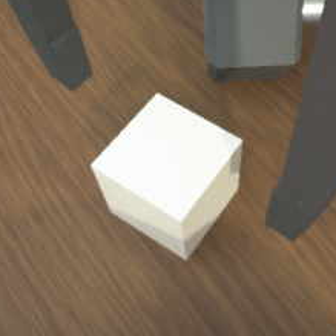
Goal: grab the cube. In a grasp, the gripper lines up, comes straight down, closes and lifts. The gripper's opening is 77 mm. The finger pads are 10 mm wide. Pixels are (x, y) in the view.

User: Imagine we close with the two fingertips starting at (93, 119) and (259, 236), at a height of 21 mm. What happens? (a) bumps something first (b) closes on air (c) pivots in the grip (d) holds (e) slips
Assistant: d
